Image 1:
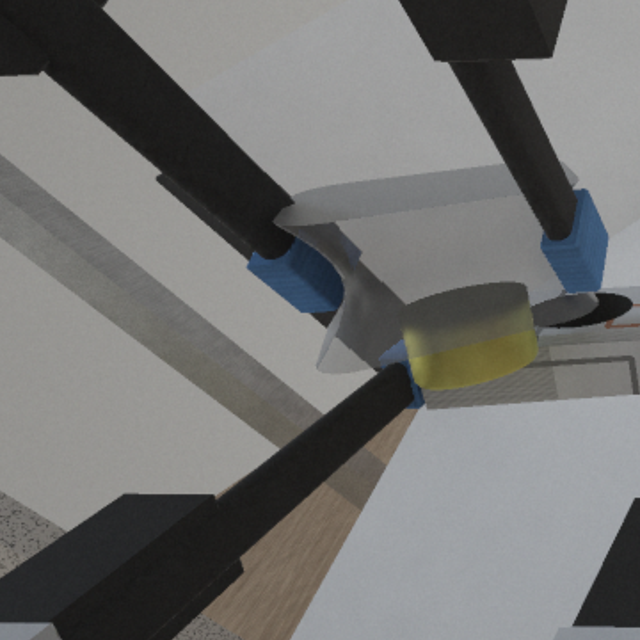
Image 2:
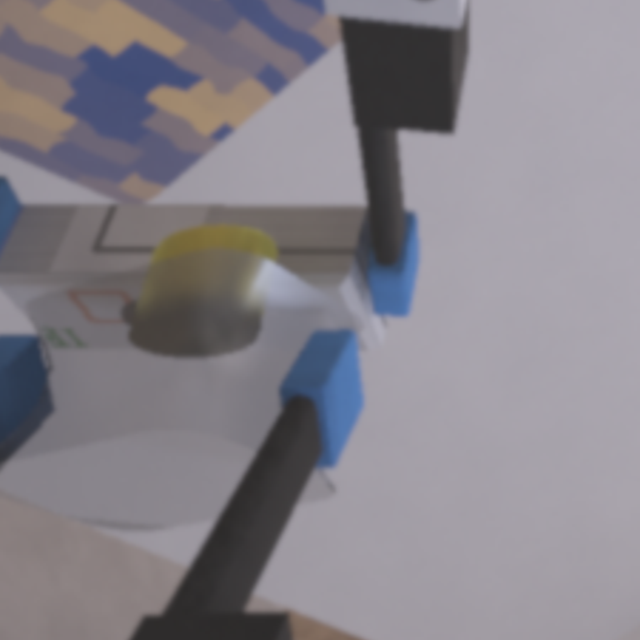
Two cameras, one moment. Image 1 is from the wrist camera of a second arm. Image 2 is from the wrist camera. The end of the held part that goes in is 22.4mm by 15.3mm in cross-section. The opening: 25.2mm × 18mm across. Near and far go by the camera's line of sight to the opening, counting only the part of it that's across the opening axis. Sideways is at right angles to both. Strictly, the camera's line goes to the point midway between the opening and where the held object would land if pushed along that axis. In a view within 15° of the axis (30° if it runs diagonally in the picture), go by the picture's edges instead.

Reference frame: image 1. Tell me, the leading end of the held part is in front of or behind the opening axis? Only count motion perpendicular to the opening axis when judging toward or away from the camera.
in front
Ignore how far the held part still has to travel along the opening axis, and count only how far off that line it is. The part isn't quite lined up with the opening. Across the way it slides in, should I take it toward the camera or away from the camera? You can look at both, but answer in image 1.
away
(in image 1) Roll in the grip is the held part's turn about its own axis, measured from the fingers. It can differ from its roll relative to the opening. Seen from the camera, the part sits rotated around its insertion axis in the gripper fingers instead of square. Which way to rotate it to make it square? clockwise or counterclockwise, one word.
clockwise
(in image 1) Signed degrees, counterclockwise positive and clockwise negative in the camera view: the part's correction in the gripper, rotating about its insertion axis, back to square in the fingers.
-25°
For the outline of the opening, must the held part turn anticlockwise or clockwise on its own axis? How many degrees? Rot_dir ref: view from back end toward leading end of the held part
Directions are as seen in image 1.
25° clockwise
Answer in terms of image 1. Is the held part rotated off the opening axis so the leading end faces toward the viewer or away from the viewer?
toward
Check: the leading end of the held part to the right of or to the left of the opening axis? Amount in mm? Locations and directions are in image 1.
21 mm left
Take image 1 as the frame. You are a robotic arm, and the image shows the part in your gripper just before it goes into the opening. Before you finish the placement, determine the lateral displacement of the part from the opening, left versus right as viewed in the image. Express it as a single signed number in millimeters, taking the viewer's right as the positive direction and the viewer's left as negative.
-21 mm
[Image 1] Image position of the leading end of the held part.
(479, 367)
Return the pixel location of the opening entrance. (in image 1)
(579, 309)
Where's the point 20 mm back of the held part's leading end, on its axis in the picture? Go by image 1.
(460, 278)
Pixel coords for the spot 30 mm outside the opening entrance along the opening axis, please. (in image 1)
(559, 193)
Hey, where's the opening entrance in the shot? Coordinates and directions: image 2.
(191, 320)
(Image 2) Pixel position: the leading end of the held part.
(216, 249)
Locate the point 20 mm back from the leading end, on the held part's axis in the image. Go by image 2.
(185, 362)
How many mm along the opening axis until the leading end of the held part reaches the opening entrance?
1 mm
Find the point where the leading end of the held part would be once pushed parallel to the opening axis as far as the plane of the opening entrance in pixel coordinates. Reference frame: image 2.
(217, 245)
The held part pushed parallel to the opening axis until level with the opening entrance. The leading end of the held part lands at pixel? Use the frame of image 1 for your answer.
(480, 370)
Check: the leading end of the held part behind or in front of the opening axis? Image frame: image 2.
in front
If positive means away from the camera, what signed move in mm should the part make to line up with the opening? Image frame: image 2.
+28 mm
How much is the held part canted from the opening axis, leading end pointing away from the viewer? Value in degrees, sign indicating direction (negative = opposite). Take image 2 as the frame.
-3
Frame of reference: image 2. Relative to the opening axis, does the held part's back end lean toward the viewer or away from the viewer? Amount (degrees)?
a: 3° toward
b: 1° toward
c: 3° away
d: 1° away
c
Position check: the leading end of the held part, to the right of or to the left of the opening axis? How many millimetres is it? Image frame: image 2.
0 mm
